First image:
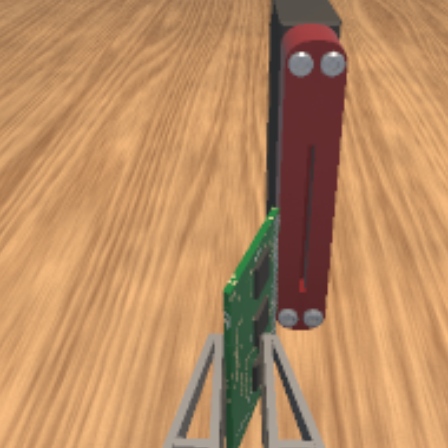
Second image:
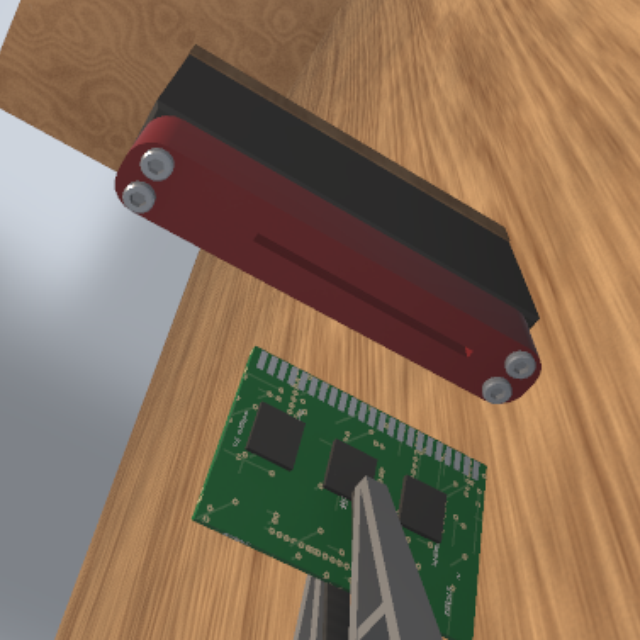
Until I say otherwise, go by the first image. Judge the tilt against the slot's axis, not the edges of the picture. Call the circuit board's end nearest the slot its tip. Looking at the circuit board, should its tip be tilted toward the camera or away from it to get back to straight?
toward

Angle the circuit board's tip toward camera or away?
toward

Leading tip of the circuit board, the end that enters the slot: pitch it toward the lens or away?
Toward the lens

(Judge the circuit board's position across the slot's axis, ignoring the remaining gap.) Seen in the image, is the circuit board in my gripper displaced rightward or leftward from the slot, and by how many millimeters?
Leftward, 10.5 mm

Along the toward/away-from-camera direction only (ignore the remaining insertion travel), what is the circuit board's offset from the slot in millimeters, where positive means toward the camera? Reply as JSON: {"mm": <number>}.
{"mm": -5.6}

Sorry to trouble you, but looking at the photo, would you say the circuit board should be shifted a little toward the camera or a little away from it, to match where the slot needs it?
toward

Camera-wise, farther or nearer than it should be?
Farther

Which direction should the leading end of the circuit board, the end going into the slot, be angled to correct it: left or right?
left
